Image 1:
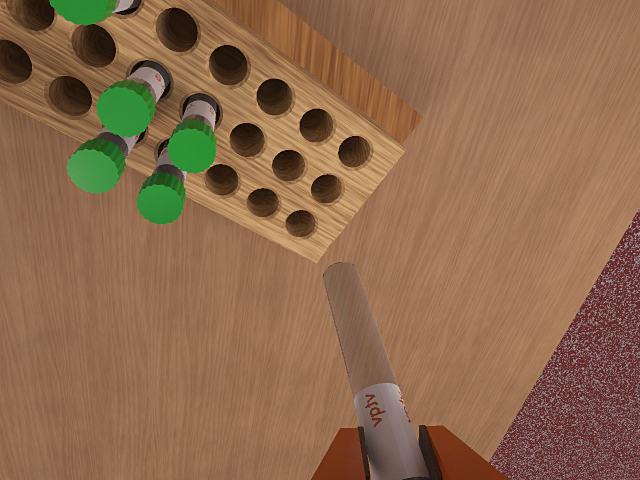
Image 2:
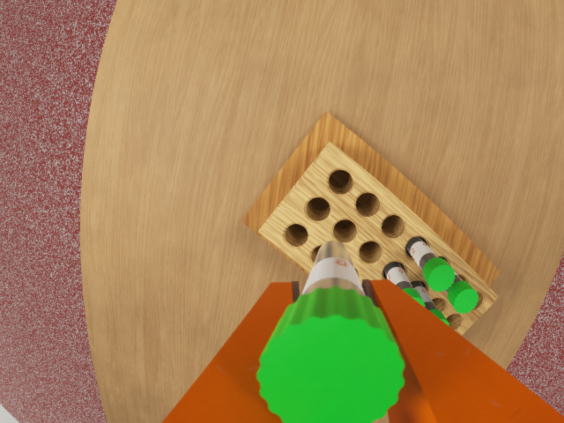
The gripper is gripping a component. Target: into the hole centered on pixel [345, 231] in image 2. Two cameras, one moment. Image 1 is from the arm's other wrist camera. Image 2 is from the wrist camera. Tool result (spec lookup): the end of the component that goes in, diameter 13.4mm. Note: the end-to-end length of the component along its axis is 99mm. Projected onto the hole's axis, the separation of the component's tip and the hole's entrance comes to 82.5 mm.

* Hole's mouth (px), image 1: (288, 166)
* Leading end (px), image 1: (339, 273)
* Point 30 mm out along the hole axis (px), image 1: (296, 190)
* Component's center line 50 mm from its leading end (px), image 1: (377, 399)
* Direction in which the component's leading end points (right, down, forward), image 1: [-0.18, -0.66, 0.73]
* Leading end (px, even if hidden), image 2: (333, 255)
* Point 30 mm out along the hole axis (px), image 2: (346, 244)
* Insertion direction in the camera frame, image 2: [0.17, -0.19, 0.97]
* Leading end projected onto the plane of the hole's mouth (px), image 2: (333, 215)
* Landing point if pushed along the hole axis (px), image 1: (306, 185)
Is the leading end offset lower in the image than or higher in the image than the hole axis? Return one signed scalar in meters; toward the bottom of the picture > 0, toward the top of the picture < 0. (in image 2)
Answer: -0.011
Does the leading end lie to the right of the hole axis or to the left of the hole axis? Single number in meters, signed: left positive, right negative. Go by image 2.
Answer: 0.009
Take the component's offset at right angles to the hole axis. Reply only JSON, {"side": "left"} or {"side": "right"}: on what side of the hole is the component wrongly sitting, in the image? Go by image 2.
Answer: {"side": "left"}
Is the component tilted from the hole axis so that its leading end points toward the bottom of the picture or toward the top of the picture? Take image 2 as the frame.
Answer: Down
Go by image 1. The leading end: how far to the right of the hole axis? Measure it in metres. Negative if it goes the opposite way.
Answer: 0.006
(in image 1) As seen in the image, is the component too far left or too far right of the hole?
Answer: Too far right
